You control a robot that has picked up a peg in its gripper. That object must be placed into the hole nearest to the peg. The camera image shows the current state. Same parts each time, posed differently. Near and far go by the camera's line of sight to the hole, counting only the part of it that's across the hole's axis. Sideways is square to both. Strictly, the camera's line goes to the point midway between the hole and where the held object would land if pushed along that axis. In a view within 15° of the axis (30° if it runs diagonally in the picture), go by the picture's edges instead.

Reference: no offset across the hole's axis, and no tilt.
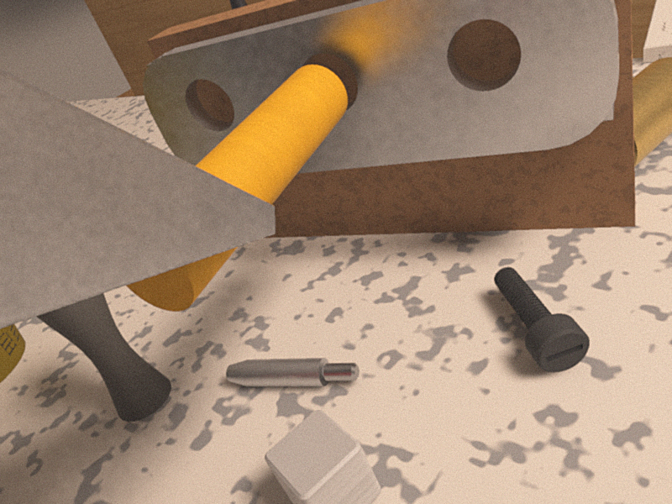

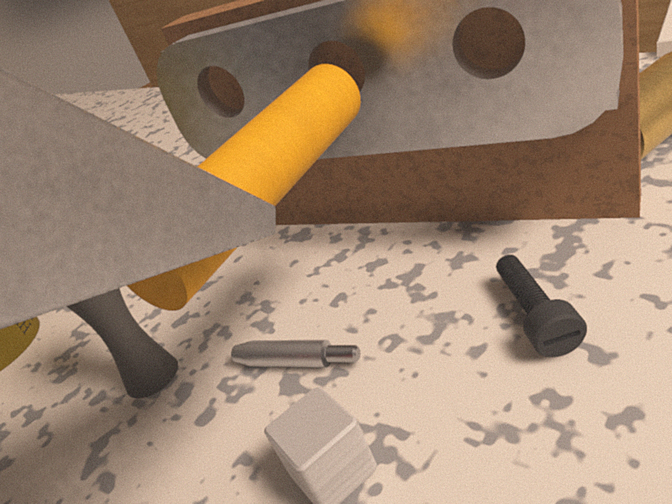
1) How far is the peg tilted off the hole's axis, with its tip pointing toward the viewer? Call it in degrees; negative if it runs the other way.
2

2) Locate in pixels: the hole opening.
(336, 71)

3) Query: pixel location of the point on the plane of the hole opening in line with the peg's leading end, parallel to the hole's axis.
(349, 76)

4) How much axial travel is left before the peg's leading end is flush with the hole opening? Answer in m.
0.0148 m

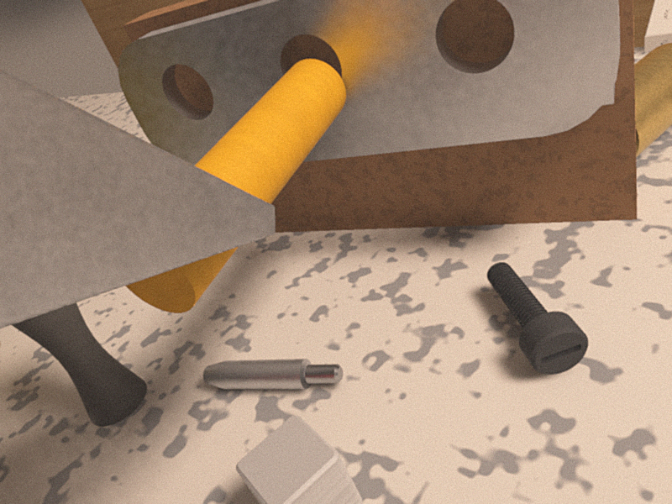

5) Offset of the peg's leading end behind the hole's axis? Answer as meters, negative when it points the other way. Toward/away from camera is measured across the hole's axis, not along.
0.0037

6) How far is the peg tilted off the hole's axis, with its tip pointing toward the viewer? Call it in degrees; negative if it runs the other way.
1

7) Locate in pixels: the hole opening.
(310, 68)

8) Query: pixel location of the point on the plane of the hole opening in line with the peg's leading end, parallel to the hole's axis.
(316, 89)

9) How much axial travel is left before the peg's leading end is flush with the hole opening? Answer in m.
0.0004 m

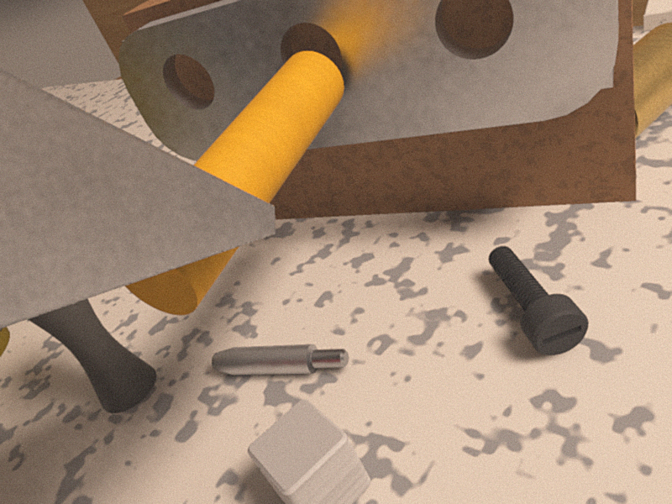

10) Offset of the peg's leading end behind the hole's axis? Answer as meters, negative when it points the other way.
0.0032

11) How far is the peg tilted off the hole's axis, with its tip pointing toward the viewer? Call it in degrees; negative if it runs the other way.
1

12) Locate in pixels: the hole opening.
(310, 56)

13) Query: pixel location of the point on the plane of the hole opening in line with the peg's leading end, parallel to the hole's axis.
(318, 76)

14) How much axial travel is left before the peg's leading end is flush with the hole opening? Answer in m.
0.0040 m

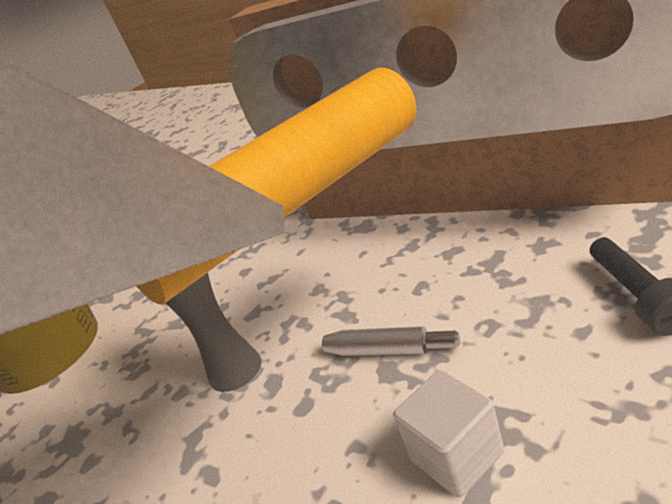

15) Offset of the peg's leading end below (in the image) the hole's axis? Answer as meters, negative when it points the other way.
0.0011

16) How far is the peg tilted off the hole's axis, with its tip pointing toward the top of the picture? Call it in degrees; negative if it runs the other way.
3

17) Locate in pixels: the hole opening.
(426, 57)

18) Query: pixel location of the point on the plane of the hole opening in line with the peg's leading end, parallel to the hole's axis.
(417, 59)

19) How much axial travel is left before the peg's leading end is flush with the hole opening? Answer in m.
0.0319 m
